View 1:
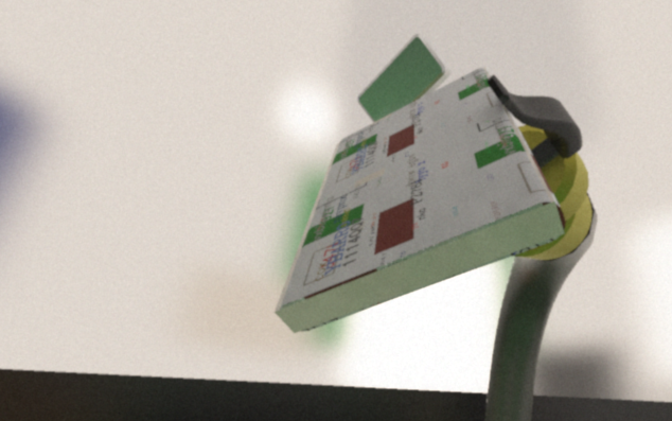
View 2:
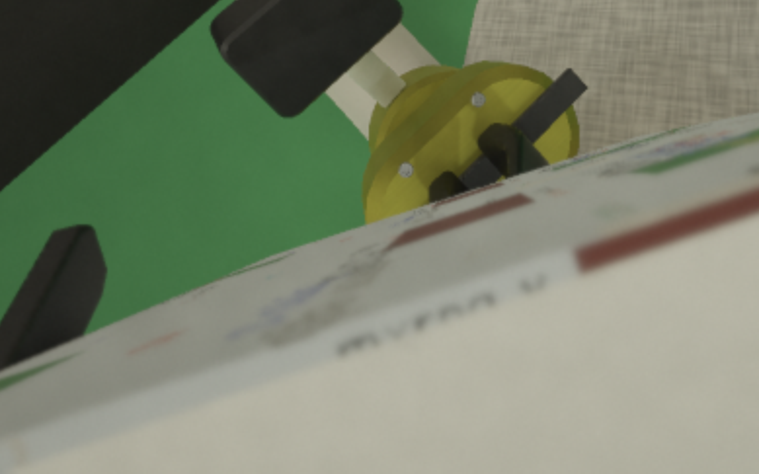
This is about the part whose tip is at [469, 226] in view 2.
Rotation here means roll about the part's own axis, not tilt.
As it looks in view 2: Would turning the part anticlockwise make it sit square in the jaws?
No

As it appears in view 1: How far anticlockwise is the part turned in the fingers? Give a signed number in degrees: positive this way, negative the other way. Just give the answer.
-17

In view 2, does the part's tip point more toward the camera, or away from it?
Away

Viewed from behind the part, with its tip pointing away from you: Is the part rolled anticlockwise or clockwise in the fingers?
Anticlockwise
